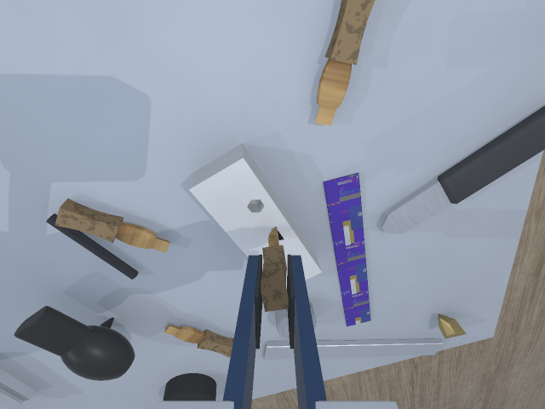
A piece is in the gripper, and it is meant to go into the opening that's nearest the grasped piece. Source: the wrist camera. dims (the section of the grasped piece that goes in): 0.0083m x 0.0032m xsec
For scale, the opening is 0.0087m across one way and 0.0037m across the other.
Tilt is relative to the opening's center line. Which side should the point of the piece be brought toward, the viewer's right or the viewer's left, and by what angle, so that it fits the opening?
The viewer's left, 4°
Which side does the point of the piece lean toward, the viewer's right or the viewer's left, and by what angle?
The viewer's right, 4°
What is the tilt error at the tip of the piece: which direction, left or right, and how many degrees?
Right, 4°
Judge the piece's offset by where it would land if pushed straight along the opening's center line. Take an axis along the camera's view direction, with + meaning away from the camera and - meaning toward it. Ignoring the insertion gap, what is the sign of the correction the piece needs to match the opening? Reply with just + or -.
+
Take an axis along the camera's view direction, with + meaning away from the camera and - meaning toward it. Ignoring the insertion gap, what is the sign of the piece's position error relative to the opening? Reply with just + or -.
-
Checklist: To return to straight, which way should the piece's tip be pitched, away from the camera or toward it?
The tip should be pitched 16° toward the camera.
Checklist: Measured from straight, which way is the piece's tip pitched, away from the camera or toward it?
The tip is pitched 16° away from the camera.
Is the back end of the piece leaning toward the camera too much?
Yes
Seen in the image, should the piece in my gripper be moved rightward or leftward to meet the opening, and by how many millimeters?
Rightward, 1 mm
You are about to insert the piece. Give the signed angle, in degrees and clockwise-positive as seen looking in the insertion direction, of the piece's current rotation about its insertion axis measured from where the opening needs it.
+21°
